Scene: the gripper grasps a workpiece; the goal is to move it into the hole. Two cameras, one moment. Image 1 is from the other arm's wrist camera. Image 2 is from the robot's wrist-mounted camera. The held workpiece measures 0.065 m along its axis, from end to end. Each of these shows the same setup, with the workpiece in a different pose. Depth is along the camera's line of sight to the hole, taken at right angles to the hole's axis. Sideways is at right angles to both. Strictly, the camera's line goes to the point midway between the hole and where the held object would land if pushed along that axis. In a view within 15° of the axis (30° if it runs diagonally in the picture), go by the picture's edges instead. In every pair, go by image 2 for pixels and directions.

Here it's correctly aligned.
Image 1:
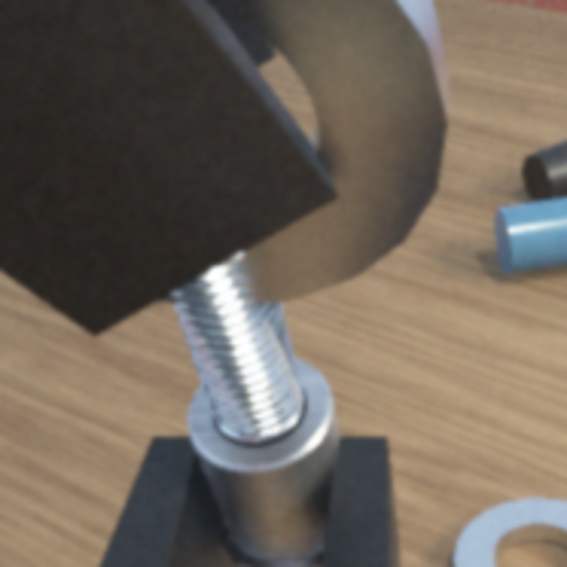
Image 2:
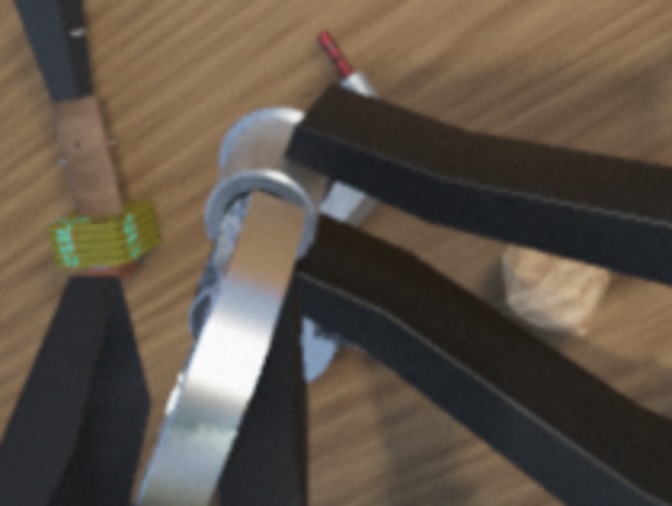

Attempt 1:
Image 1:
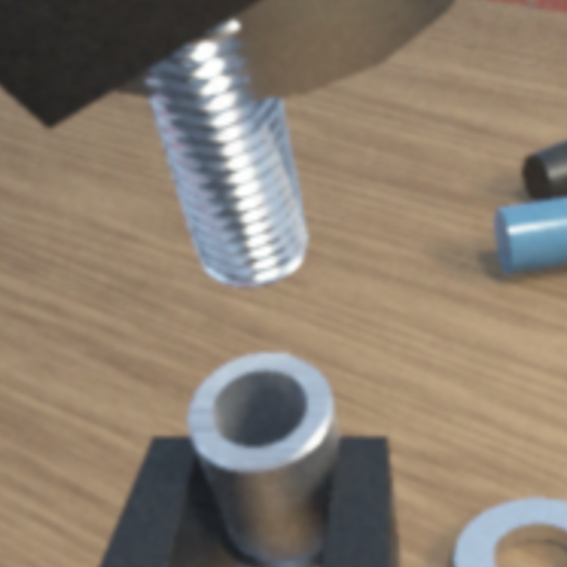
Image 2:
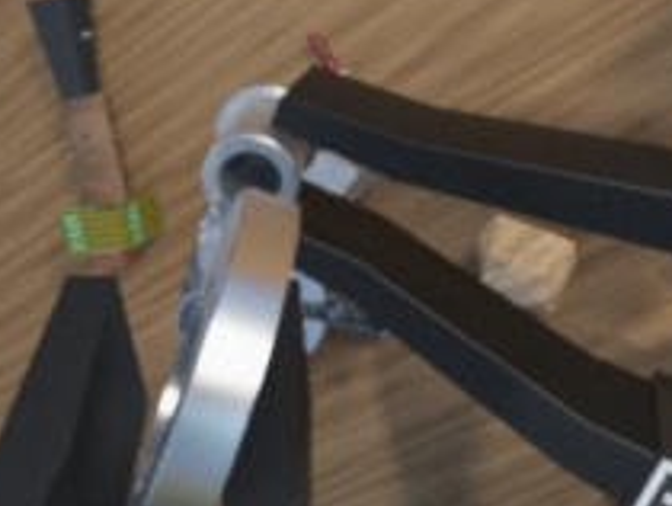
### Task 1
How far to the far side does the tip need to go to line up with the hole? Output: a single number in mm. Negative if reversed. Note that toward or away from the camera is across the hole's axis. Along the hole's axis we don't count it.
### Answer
4.1
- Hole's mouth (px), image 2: (249, 181)
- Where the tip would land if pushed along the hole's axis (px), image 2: (261, 161)
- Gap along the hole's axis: 26.4 mm

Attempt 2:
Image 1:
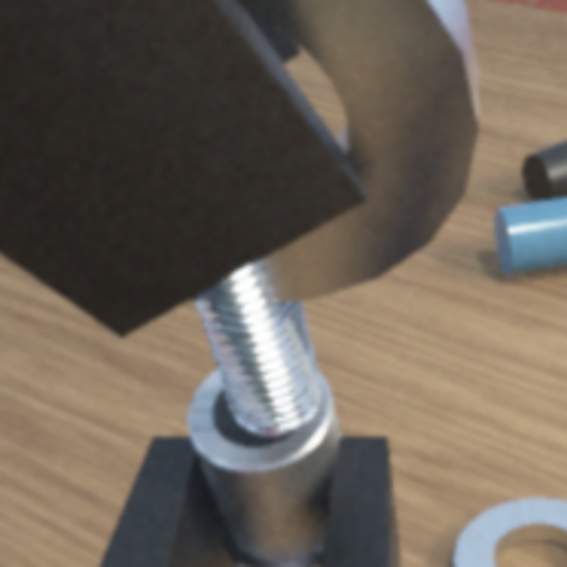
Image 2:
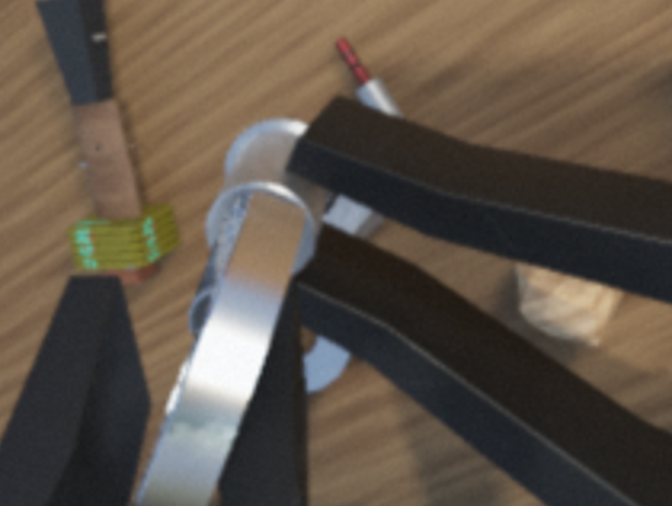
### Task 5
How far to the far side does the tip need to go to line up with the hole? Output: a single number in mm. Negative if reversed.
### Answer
1.9
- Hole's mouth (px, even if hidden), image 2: (260, 235)
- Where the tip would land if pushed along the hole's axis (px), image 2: (260, 222)
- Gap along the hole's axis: 0.6 mm

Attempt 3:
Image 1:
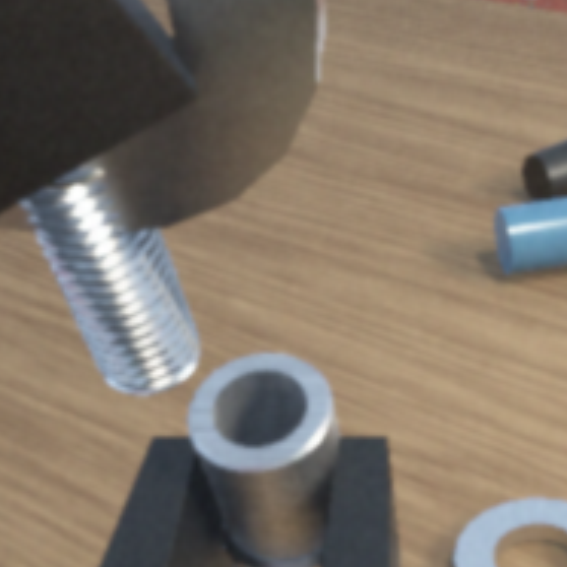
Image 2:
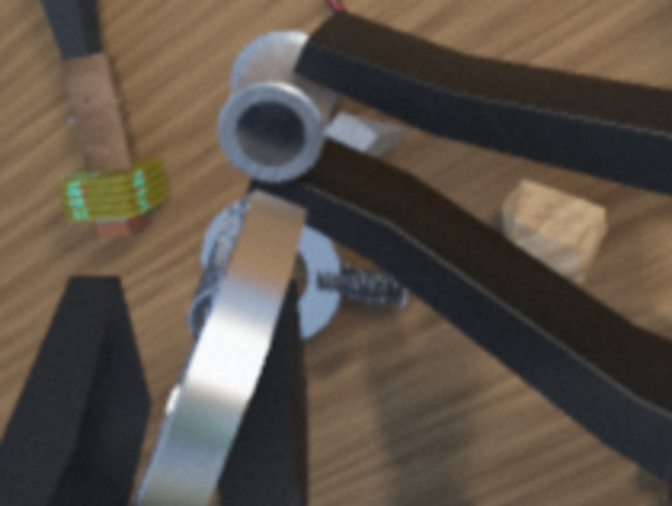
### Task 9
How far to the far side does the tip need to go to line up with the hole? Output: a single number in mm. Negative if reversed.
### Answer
-8.2
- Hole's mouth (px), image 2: (270, 134)
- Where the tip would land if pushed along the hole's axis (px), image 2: (271, 187)
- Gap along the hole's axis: 13.1 mm

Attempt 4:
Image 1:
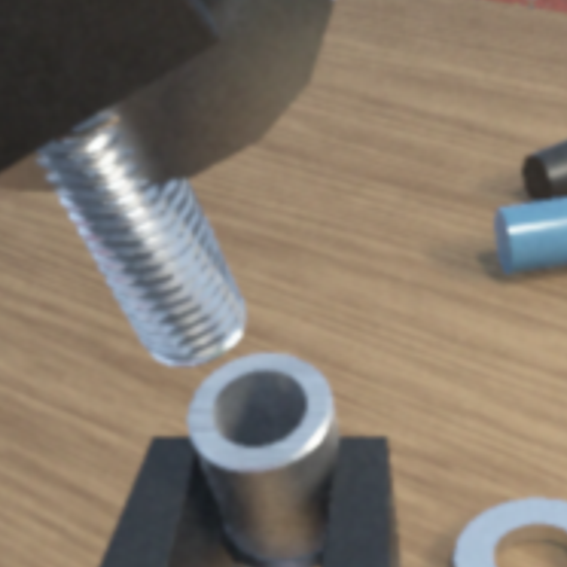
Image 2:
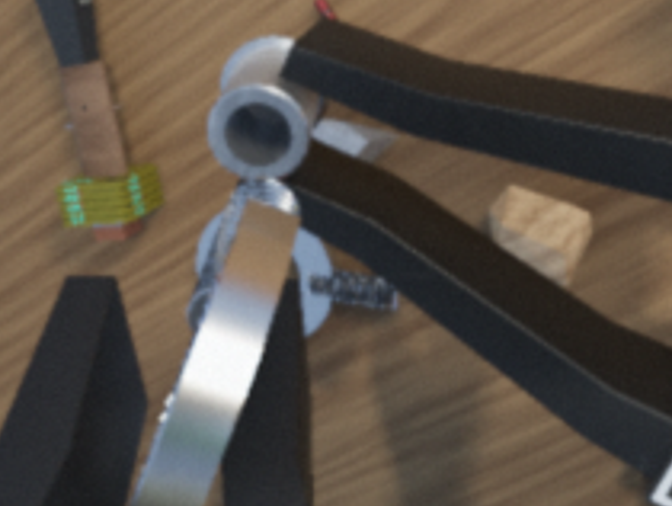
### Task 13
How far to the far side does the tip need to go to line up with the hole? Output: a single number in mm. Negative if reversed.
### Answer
-2.0
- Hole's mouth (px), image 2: (258, 135)
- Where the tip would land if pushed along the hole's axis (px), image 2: (281, 156)
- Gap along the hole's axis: 19.7 mm

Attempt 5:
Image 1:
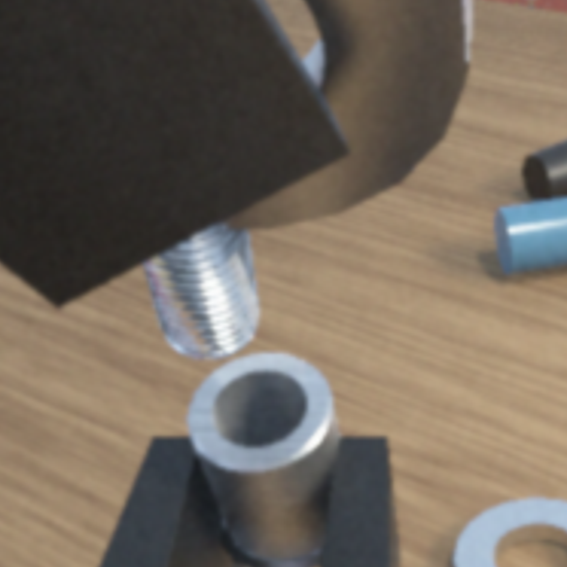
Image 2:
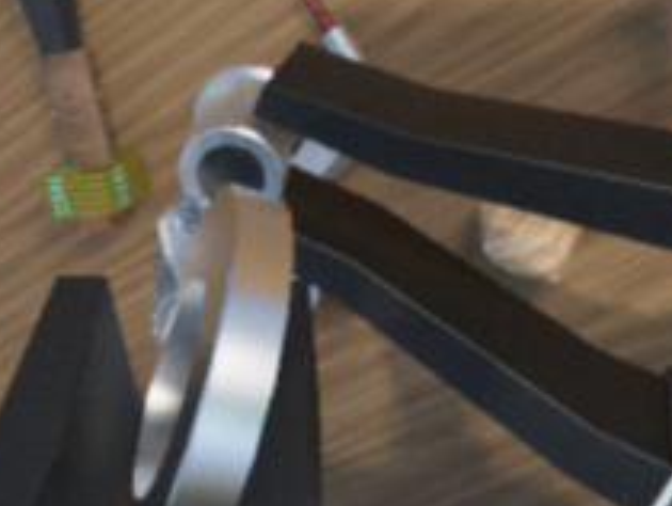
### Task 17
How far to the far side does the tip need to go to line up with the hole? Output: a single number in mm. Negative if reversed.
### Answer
-3.3
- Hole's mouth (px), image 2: (230, 176)
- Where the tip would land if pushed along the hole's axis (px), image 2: (208, 189)
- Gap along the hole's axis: 12.3 mm
